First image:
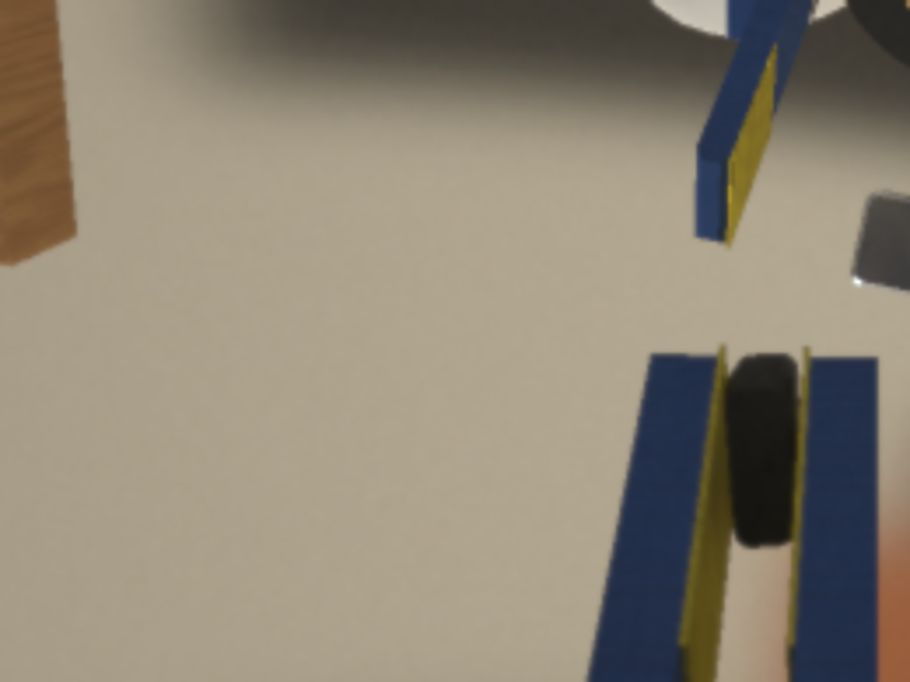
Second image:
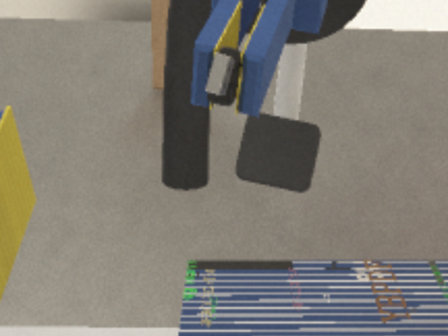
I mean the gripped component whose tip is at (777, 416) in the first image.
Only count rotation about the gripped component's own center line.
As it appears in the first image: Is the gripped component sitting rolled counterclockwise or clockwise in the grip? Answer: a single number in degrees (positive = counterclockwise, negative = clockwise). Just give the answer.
+5

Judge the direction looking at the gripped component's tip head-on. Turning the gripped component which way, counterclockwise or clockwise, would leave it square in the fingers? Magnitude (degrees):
5° counterclockwise
